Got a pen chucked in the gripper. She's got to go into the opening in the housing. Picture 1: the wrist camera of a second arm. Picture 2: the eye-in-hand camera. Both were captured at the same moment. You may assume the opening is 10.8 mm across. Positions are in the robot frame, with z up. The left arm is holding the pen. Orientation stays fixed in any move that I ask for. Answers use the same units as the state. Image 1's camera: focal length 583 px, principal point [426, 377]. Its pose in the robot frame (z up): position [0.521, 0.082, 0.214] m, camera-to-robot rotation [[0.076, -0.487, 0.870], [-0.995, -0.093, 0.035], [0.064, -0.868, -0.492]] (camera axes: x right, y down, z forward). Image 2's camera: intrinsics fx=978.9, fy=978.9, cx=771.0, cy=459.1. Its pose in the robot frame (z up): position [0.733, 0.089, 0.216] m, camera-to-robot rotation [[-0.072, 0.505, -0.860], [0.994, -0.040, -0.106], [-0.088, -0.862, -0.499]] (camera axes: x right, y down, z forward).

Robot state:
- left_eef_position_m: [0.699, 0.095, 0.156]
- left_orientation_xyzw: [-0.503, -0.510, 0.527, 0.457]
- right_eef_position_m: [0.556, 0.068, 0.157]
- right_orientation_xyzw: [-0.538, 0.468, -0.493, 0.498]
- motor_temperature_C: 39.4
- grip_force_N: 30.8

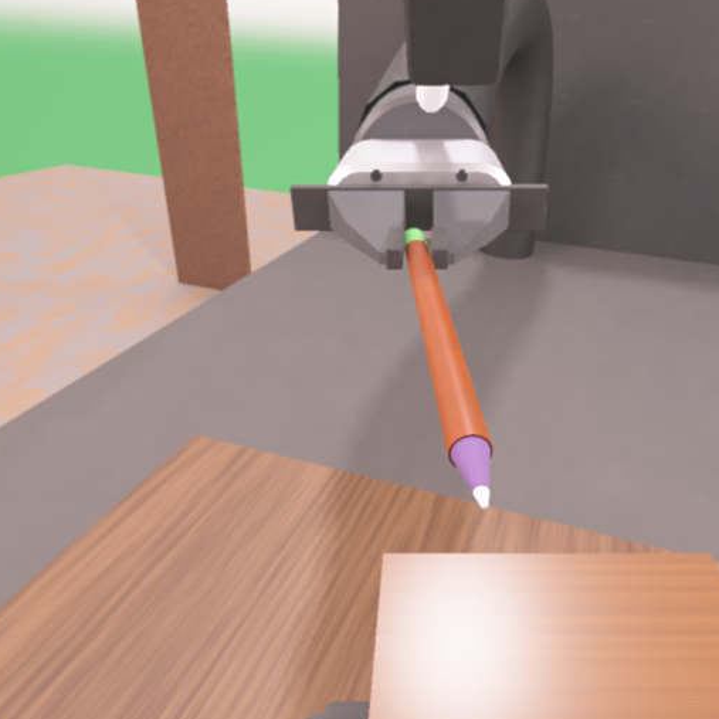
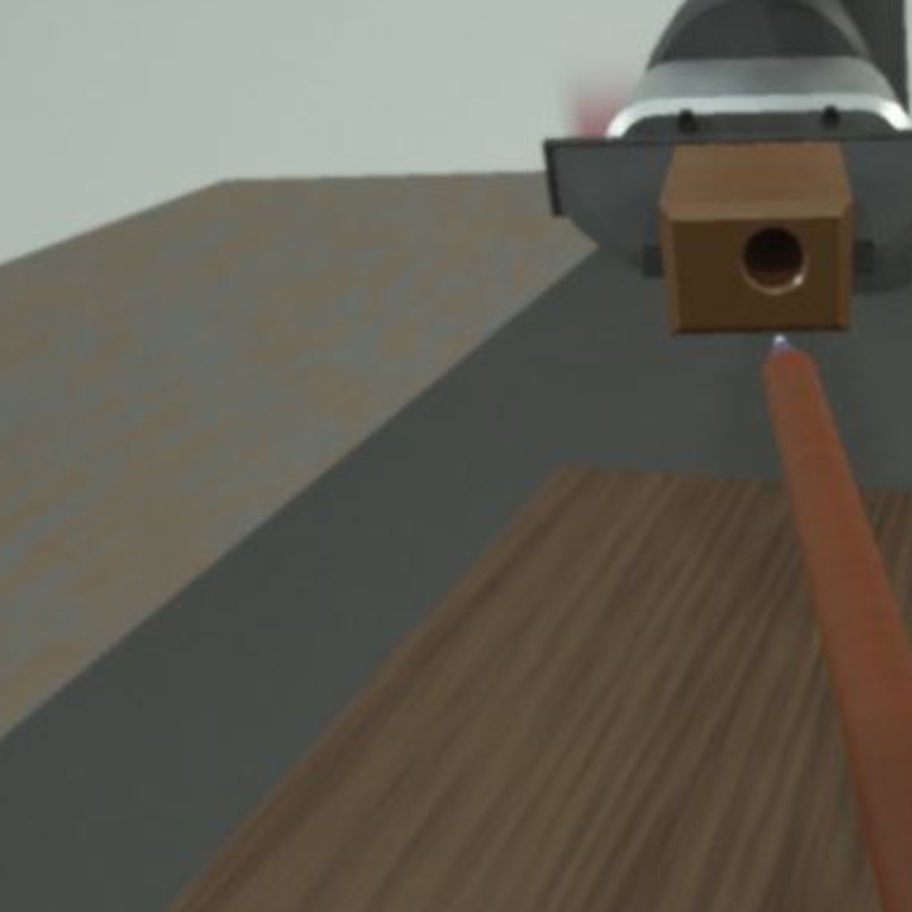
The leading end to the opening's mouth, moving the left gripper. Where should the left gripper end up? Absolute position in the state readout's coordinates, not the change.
[0.677, 0.093, 0.162]
